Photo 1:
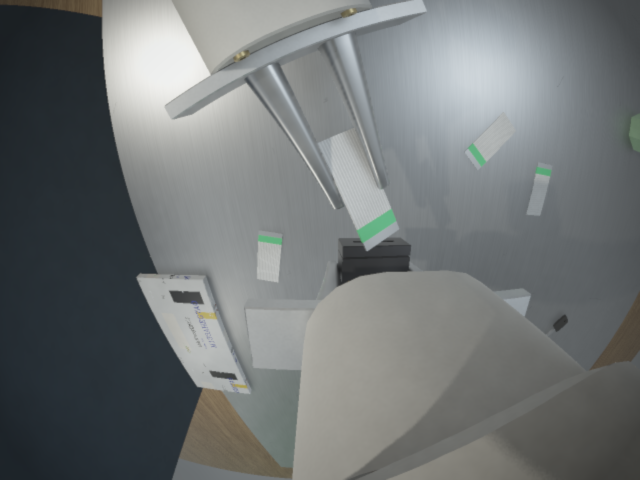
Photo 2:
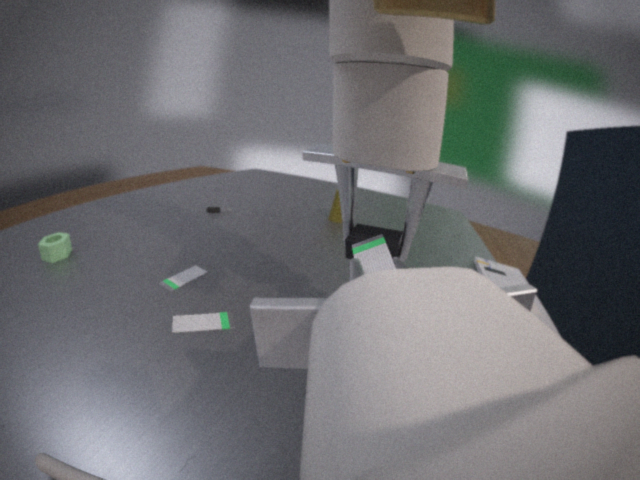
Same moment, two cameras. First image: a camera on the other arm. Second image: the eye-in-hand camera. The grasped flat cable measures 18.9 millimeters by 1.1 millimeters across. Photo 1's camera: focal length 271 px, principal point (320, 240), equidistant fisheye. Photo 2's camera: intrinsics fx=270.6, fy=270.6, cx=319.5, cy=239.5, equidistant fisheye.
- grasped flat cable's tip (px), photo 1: (383, 239)
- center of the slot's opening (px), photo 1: (374, 241)
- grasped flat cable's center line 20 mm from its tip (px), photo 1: (365, 197)
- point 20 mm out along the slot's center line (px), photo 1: (376, 199)
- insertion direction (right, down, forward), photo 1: [0.00, 0.97, 0.26]
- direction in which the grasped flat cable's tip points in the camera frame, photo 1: [0.43, 0.86, 0.28]
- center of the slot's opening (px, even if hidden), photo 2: (369, 254)
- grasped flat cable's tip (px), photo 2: (367, 240)
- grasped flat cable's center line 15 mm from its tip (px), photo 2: (371, 254)
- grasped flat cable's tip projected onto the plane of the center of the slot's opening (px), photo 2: (369, 236)
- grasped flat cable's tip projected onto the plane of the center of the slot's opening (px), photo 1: (382, 248)
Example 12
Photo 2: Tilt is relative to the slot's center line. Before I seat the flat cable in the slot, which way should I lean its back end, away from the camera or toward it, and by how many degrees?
Away from the camera, by 12 degrees.
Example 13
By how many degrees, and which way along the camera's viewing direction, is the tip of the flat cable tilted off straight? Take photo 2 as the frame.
12° away from the camera
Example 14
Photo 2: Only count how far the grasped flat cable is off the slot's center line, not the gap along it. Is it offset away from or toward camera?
Toward
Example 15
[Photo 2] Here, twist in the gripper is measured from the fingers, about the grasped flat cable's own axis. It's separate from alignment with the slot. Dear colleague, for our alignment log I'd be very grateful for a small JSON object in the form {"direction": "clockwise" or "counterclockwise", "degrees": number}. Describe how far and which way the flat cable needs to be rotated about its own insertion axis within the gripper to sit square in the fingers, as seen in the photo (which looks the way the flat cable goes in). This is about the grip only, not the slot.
{"direction": "clockwise", "degrees": 22}
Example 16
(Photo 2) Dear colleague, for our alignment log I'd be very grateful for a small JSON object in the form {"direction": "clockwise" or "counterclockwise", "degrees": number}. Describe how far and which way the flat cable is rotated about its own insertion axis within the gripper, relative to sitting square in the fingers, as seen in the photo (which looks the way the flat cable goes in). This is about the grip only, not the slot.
{"direction": "counterclockwise", "degrees": 22}
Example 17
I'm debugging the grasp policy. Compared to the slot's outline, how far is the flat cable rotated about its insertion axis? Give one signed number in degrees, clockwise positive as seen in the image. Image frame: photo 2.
-20°
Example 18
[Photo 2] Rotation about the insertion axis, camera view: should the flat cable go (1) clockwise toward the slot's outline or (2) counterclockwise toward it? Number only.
1
